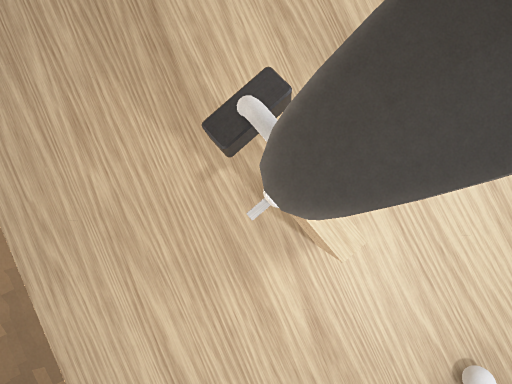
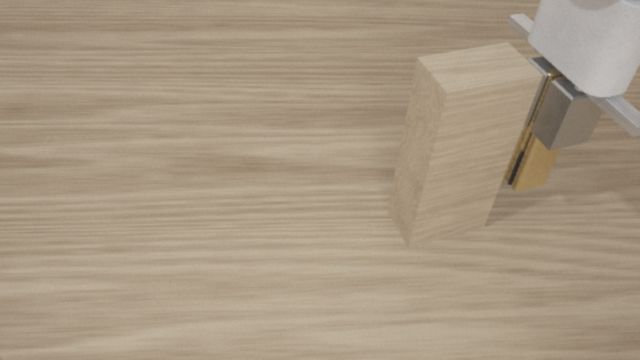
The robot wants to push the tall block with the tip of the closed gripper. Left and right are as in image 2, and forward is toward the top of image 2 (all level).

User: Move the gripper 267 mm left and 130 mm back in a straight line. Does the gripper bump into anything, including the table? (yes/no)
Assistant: yes
